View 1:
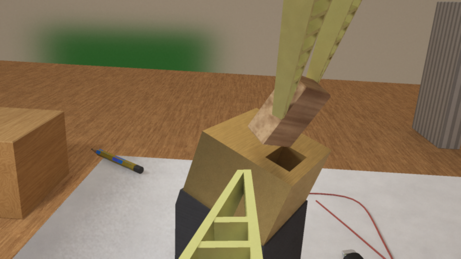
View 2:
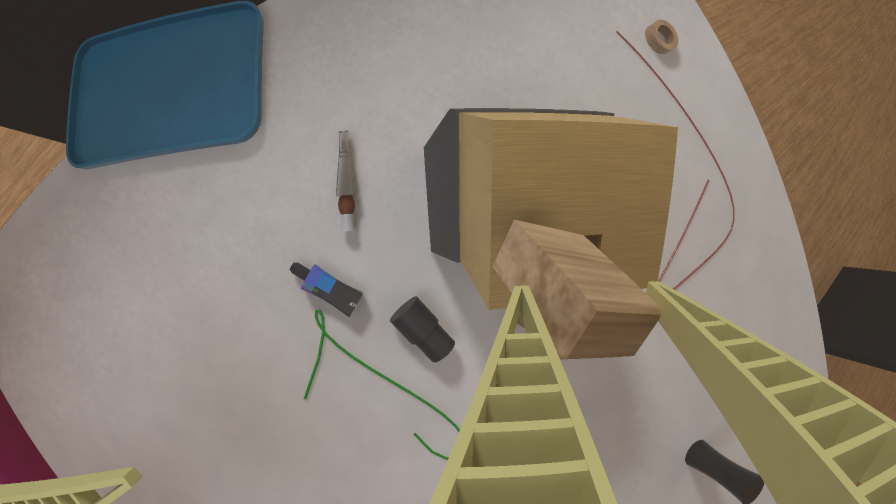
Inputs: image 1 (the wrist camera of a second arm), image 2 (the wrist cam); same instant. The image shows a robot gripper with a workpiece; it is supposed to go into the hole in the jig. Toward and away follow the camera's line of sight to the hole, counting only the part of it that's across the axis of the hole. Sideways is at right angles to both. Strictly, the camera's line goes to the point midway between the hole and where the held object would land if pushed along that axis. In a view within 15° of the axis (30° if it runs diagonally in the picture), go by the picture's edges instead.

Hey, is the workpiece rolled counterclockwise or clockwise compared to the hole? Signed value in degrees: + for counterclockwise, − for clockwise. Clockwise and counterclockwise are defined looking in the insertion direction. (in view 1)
-19

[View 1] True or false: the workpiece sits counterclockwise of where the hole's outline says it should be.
False.

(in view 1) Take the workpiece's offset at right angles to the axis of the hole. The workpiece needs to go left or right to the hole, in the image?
Right

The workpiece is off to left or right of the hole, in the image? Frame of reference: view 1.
Left

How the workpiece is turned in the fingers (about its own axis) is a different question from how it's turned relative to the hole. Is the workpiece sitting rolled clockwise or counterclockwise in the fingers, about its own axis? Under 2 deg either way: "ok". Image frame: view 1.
Clockwise

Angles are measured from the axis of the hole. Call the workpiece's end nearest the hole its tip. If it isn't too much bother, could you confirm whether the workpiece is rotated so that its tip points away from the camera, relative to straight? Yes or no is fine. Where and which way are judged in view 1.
No

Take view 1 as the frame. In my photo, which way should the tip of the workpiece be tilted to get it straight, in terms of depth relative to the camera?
Away from the camera

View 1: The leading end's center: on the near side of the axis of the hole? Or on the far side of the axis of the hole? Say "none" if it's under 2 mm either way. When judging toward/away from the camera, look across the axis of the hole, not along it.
Near side

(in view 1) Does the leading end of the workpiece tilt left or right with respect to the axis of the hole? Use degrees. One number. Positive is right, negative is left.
-13
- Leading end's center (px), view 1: [268, 137]
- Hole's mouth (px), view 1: [286, 157]
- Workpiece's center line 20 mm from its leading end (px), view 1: [287, 113]
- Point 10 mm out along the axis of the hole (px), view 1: [292, 145]
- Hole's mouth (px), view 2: [564, 260]
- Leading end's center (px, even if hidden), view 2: [538, 248]
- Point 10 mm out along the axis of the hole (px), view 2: [576, 270]
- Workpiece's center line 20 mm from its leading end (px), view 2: [571, 284]
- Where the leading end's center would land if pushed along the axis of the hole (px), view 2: [523, 234]
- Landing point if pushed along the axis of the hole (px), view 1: [261, 156]

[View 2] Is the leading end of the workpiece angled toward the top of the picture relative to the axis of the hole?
Yes

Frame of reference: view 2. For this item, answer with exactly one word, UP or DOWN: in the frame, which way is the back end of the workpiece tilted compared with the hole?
DOWN
